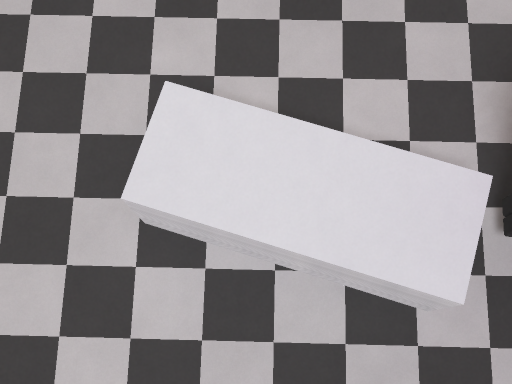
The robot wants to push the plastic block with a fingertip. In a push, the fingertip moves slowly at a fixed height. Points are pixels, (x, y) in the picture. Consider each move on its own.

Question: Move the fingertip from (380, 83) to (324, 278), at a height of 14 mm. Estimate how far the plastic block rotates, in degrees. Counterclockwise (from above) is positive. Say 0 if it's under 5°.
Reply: -46

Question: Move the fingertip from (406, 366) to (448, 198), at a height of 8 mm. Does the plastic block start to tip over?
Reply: No

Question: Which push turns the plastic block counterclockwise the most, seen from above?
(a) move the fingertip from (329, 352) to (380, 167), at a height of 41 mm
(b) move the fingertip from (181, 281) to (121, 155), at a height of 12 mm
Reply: (a)

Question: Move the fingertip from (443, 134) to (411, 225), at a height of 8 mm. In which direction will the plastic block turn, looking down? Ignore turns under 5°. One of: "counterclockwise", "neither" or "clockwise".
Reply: clockwise

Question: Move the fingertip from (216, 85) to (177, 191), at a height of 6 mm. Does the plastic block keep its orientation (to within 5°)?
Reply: No.

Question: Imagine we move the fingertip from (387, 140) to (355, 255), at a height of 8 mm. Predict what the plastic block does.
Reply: It slides, and turns clockwise by about 35° (seen from above).

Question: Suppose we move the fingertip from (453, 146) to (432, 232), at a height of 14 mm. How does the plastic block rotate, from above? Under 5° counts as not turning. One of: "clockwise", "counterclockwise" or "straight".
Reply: clockwise
